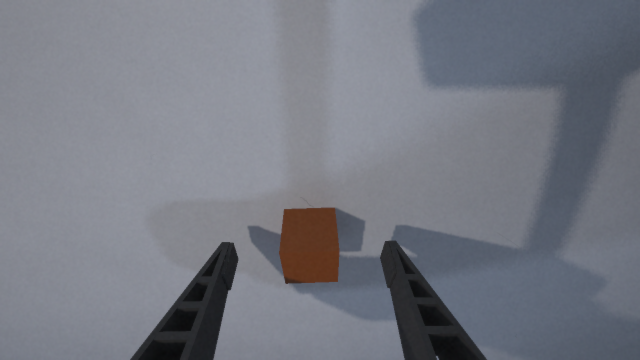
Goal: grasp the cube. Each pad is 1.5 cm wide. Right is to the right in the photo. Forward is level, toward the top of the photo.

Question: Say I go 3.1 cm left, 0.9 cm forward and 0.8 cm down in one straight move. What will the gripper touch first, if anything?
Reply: The cube
